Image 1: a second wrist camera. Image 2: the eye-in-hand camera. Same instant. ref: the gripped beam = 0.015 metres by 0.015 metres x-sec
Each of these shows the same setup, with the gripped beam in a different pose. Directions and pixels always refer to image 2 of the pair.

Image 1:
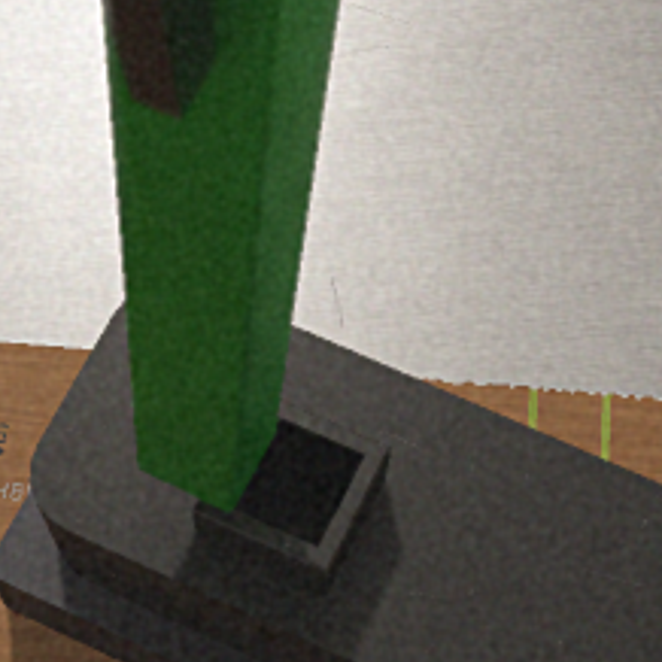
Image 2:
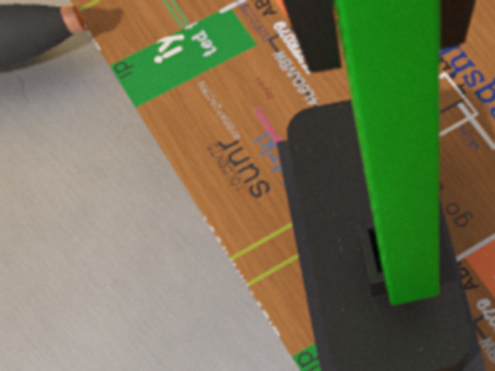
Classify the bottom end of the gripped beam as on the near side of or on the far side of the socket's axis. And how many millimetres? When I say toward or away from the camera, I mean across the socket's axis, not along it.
11.9 mm to the near side

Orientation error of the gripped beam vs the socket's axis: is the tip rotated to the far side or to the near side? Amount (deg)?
3.6° to the near side

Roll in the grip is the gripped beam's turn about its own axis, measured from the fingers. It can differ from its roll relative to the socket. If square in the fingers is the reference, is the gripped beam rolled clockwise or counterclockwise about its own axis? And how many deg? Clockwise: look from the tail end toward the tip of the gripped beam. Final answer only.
0.1° clockwise

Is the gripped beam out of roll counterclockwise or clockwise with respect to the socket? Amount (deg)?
0.0°

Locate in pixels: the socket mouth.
(396, 245)

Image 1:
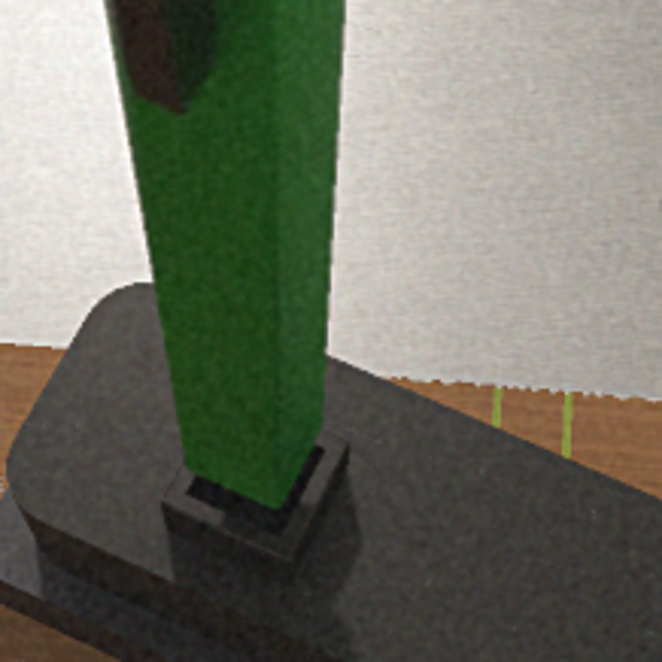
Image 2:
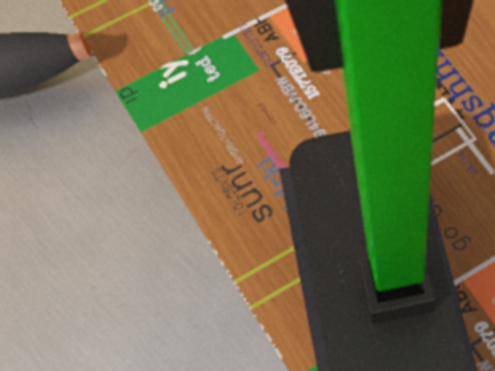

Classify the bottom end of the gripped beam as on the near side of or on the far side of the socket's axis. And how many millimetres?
0.0 mm

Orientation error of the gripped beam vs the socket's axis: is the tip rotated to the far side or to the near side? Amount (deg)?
0.0°

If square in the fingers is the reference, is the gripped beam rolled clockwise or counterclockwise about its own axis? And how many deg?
0.0°

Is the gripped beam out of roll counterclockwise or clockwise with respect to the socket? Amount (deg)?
0.0°

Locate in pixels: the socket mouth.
(396, 276)
